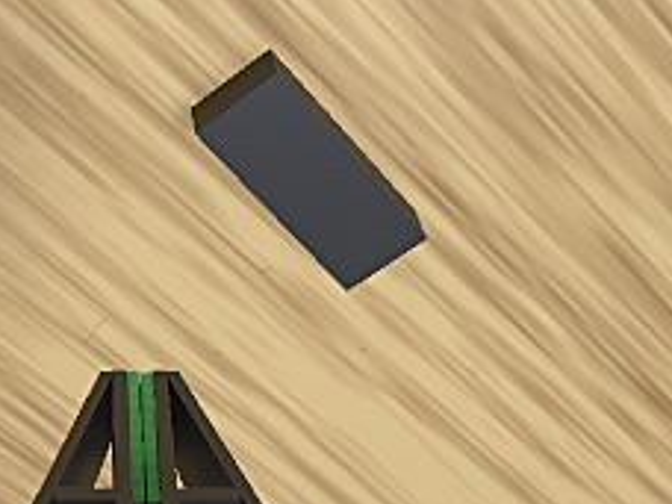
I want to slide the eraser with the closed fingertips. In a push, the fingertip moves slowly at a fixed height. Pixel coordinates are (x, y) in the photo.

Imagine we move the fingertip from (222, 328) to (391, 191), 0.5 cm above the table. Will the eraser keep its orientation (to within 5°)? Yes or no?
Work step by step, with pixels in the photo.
In the photo, it goes mostly right.
The center of mass is at (309, 173).
The push's line passes below the center of mass.
Pushing right, below the center of mass, turns it counterclockwise.
Answer: No
